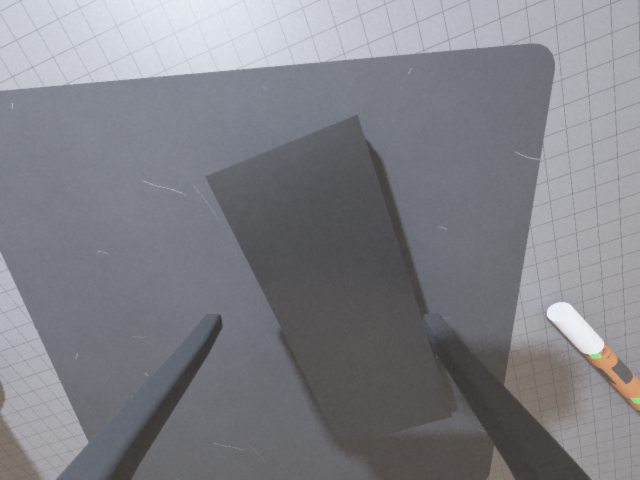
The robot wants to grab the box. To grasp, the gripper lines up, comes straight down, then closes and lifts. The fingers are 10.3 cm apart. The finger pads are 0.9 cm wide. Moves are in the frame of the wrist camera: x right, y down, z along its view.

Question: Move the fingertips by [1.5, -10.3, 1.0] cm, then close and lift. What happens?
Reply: A finger catches its edge, and pushes it aside.

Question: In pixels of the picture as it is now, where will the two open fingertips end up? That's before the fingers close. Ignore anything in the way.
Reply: [255, 129] and [444, 128]

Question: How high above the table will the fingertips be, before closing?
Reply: 1.6 cm
